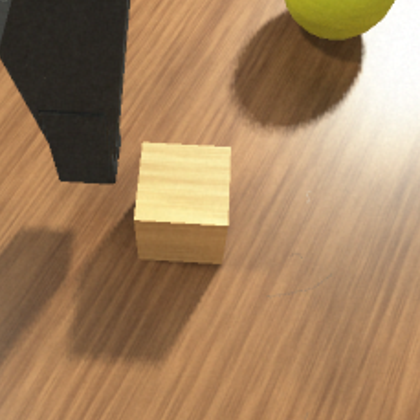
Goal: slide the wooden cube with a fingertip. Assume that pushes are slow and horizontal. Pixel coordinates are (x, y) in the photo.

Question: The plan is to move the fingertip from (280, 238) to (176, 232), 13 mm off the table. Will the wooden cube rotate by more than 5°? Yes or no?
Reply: Yes
